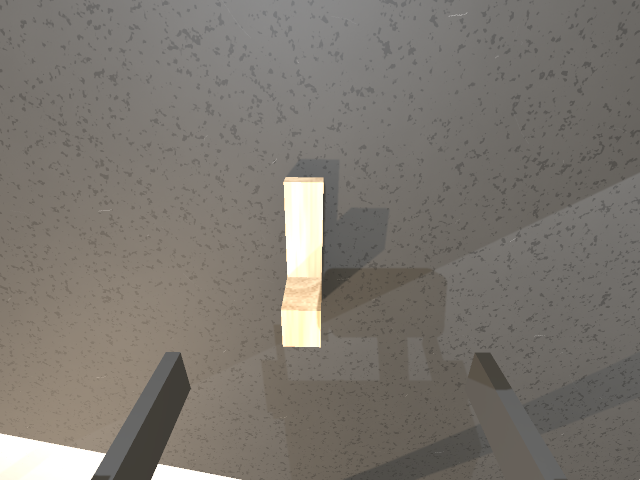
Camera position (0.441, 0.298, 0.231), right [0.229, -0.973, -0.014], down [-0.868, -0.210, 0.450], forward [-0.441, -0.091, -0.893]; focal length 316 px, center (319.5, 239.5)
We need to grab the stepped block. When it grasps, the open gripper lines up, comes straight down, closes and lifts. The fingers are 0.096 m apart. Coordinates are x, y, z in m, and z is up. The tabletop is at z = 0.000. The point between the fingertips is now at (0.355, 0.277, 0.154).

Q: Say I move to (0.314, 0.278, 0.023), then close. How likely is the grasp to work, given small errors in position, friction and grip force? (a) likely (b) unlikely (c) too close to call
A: b

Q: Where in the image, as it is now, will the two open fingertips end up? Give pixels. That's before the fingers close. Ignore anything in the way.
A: (249, 267) and (374, 266)

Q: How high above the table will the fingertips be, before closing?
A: 0.023 m

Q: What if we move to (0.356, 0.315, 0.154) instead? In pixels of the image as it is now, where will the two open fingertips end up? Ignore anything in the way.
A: (72, 347) and (361, 347)

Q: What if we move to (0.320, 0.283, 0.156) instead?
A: (165, 432) and (415, 433)

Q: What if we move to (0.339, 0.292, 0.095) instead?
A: (200, 293) and (382, 293)
